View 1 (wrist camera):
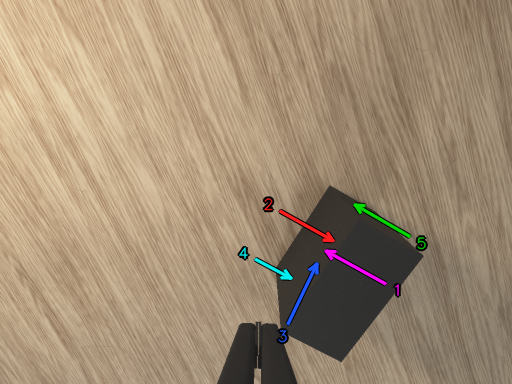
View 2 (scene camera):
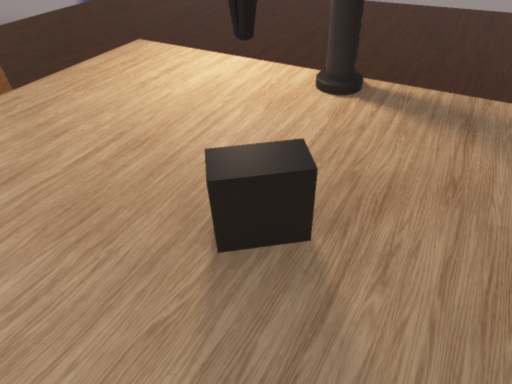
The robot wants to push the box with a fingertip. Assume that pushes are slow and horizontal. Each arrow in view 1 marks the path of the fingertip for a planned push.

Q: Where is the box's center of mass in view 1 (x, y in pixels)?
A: [334, 263]
